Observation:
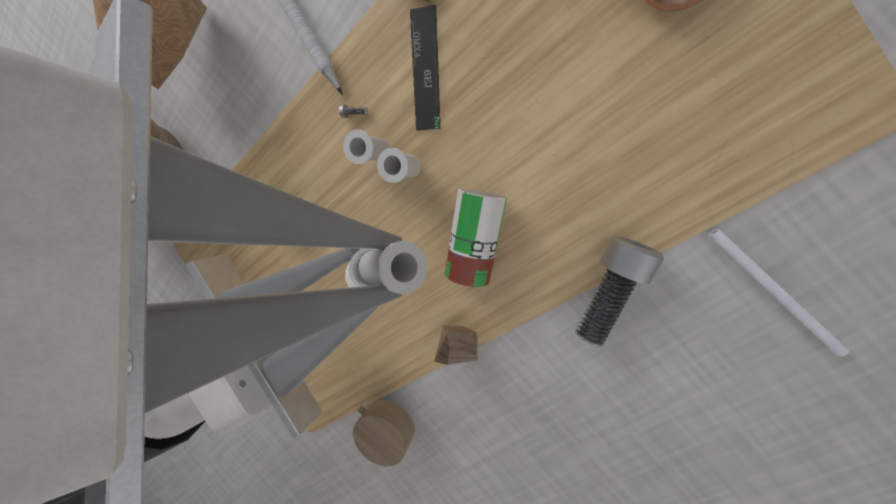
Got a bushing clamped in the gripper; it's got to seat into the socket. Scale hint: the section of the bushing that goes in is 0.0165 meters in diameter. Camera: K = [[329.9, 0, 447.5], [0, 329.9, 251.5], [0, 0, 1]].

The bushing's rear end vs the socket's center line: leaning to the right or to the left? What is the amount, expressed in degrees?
Right, 14°
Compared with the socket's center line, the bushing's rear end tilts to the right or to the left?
Right
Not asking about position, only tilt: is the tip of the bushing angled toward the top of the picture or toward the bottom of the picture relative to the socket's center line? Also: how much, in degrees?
Up, 9°
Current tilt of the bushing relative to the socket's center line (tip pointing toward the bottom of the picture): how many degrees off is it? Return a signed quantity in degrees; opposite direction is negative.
-9
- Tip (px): (374, 266)
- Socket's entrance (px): (372, 269)
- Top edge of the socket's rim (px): (373, 253)
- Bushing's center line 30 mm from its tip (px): (402, 267)
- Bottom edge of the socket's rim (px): (372, 285)
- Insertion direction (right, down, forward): [-0.36, 0.20, 0.91]
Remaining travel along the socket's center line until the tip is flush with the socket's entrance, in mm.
Unclear from nearly end-on: about 0 to 10 mm. A look from the side would settle it.
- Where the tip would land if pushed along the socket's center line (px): (372, 268)
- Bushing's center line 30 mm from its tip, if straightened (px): (386, 255)
